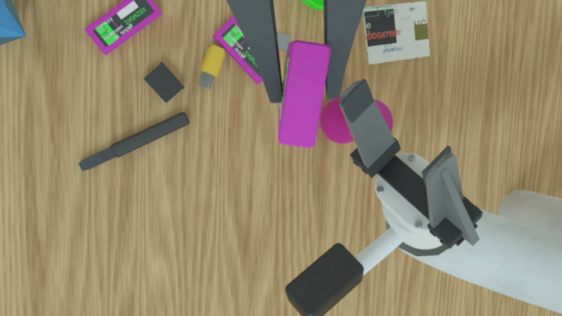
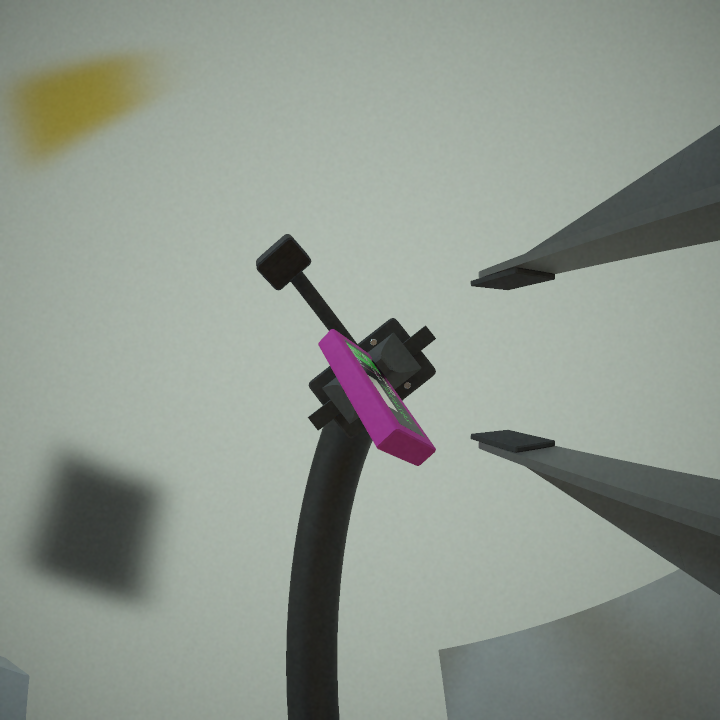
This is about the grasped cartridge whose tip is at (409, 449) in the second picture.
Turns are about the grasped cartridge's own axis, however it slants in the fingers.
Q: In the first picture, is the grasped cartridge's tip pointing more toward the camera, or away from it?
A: Away

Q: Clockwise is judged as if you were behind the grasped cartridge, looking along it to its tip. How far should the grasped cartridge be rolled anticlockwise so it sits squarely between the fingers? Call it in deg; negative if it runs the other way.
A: +13
